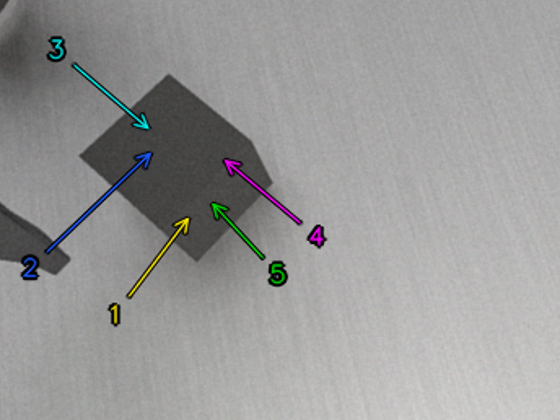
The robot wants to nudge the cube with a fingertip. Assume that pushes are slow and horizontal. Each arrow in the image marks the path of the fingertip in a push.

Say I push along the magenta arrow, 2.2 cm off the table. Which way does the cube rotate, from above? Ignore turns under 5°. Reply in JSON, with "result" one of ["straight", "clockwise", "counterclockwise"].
{"result": "counterclockwise"}
